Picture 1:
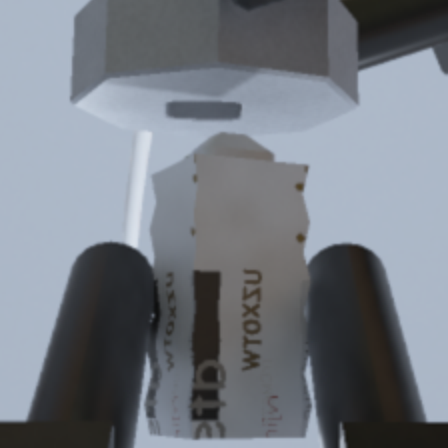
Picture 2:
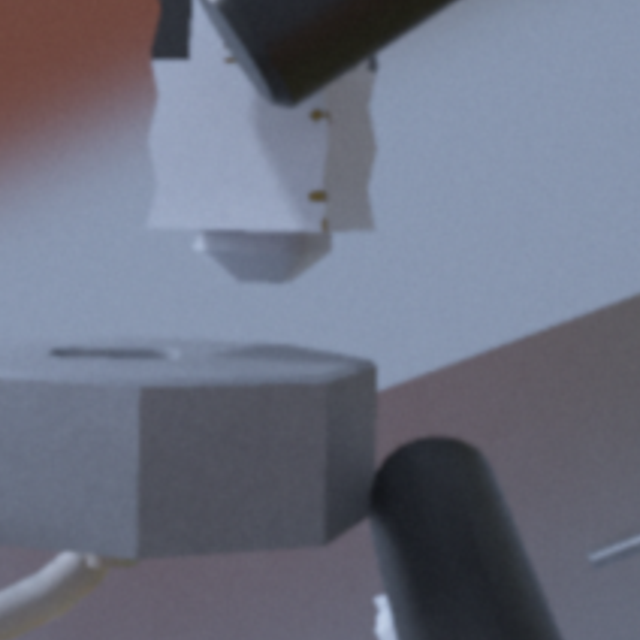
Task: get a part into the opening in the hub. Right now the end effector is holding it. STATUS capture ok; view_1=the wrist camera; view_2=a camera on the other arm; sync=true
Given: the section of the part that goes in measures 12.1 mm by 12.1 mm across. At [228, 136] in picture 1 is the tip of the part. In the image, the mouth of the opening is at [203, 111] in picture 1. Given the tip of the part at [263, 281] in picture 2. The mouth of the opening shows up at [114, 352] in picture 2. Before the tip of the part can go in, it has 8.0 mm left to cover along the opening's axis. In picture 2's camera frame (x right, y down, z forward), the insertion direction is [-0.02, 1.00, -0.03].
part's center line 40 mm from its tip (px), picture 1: [226, 399]
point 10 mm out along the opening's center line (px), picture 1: [202, 167]
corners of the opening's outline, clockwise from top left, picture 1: [164, 101], [243, 102], [240, 120], [166, 119]
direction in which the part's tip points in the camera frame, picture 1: [0.00, -0.96, 0.27]
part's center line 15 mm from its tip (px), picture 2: [266, 136]
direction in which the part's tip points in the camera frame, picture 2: [-0.02, 1.00, -0.03]
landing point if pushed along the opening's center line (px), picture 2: [262, 358]
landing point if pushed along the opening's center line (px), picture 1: [228, 88]
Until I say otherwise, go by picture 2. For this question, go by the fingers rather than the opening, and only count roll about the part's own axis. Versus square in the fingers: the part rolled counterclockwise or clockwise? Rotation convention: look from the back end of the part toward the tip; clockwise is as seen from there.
clockwise
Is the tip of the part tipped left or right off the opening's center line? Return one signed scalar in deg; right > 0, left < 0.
0
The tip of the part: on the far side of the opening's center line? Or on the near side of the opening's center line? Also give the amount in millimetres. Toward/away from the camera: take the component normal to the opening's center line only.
near side, 3.5 mm
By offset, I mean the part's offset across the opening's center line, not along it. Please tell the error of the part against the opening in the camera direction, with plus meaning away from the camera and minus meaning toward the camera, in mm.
-3.5 mm
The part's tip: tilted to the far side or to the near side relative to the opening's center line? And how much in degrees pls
0 degrees
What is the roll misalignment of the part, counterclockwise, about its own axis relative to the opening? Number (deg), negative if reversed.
-22
